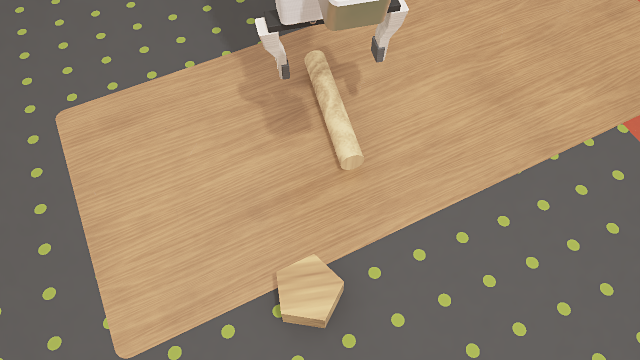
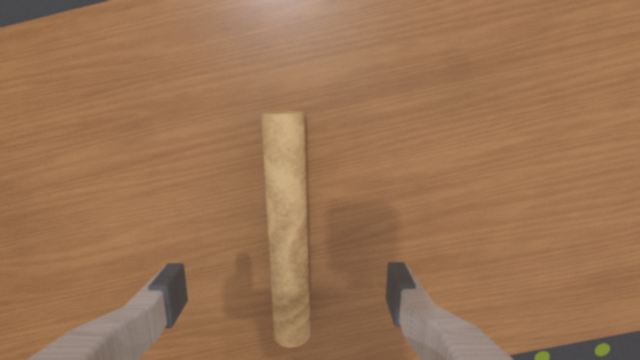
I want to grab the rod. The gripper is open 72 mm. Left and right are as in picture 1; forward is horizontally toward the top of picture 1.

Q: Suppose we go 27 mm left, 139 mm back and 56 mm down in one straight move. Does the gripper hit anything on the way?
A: No
